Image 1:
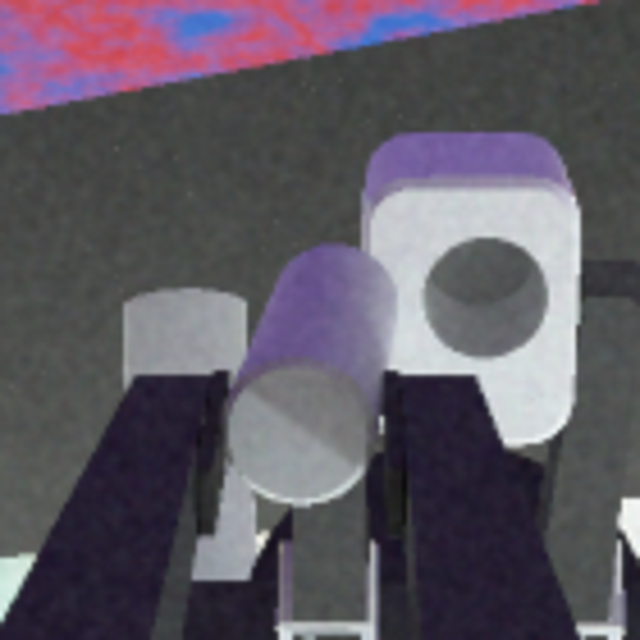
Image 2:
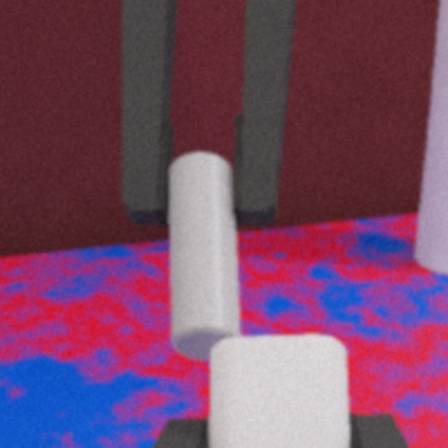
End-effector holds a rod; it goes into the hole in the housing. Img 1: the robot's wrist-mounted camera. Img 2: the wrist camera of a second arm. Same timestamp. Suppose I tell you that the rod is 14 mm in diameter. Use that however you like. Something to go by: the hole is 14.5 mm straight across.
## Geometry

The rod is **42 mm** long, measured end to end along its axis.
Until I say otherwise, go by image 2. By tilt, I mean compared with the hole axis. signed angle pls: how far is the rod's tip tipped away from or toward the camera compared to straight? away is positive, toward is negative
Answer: -1.6°

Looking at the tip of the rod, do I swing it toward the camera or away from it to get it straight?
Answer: Away

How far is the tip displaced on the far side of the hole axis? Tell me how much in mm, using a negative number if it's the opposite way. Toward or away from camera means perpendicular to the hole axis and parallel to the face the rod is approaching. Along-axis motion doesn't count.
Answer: 3

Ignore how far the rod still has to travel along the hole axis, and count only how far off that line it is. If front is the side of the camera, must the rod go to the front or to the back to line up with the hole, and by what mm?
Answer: To the front, 3 mm.

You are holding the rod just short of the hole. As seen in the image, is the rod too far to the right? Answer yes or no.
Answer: No

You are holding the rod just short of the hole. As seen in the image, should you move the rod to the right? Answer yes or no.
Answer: Yes

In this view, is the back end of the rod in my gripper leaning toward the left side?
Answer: Yes
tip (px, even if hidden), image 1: [336, 304]
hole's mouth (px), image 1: [485, 298]
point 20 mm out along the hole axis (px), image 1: [492, 354]
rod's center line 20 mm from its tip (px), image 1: [320, 358]
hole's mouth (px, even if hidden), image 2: [289, 375]
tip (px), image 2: [206, 346]
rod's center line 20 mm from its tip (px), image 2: [203, 261]
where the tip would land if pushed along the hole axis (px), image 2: [206, 380]
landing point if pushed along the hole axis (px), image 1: [339, 285]

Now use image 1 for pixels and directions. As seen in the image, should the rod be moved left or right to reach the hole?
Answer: Right

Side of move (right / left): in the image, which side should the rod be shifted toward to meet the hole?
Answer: Right
